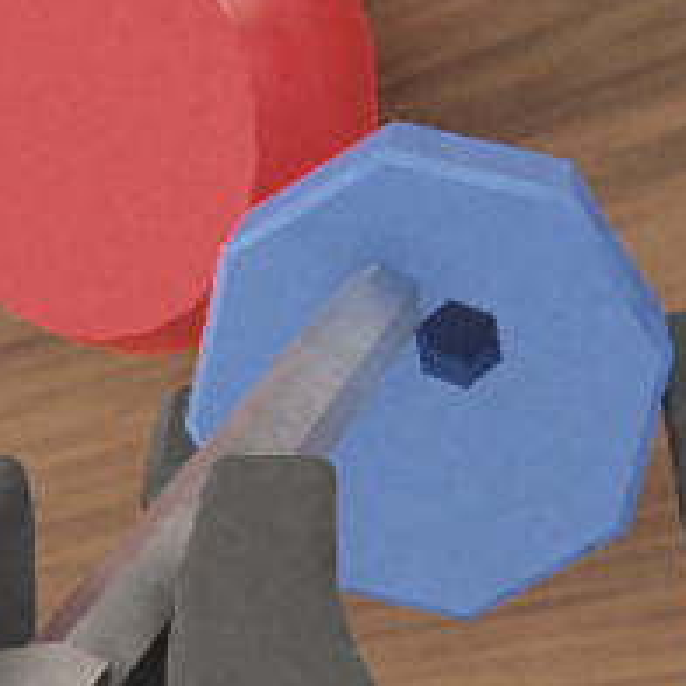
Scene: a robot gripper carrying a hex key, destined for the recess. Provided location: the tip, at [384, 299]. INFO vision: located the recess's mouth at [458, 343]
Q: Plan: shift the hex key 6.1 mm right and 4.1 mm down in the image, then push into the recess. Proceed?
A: Not yet. Swing the hex key's back end 9 degrees right and 3 degrees up in the image, pivoting on its tip. Turn it 10 degrees counterclockwise, as seen from its back end. Then make that move, and slide it straight in.
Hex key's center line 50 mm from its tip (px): [196, 539]
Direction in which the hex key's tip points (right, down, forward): [0.23, -0.24, 0.94]
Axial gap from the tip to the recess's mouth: 1.9 mm
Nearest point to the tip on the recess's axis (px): [457, 349]
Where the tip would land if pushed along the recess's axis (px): [386, 294]
